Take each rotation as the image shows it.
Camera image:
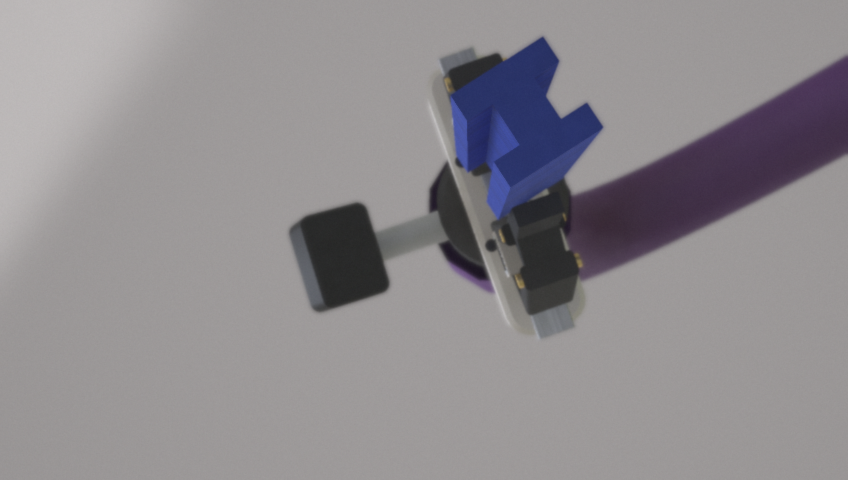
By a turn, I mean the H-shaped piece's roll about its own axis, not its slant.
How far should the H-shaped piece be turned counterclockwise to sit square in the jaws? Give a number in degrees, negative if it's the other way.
-13
